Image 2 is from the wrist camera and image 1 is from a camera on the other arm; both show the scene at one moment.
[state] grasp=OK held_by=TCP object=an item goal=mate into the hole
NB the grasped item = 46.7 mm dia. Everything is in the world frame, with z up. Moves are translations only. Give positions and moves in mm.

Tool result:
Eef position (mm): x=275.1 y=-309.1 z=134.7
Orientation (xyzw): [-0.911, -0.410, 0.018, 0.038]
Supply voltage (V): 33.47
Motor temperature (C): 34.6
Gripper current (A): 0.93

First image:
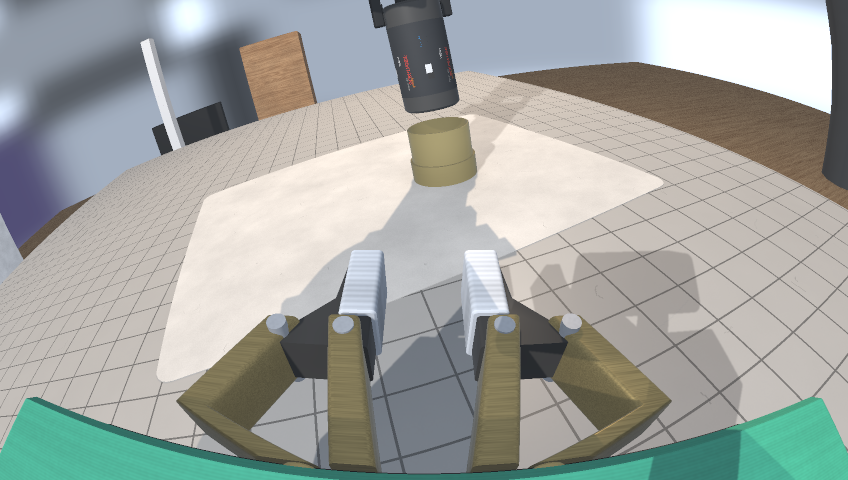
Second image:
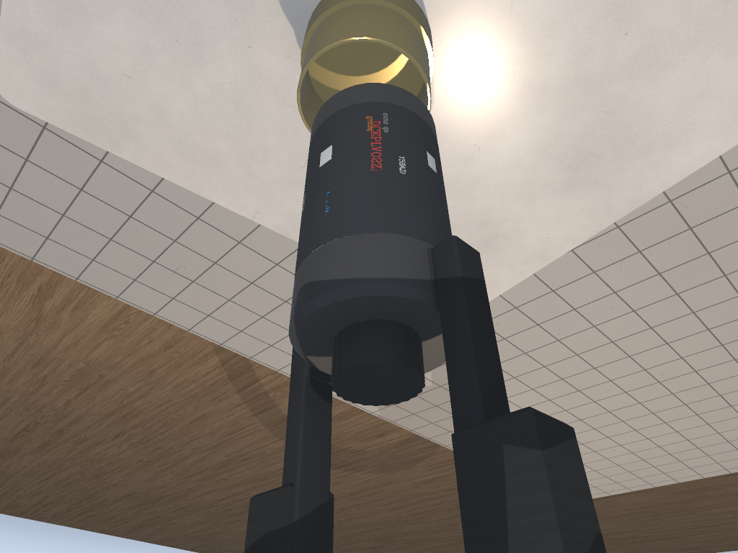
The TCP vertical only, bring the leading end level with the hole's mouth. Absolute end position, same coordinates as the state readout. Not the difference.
x=275.1 y=-309.1 z=119.4
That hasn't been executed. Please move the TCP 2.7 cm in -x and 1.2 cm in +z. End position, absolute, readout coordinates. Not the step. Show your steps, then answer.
Now at x=275.1 y=-309.1 z=134.7
Move by x=-27.0 y=0.0 z=12.0
x: 275.1 - 27.0 = 248.1
y: -309.1 + 0.0 = -309.1
z: 134.7 + 12.0 = 146.7
So: x=248.1 y=-309.1 z=146.7
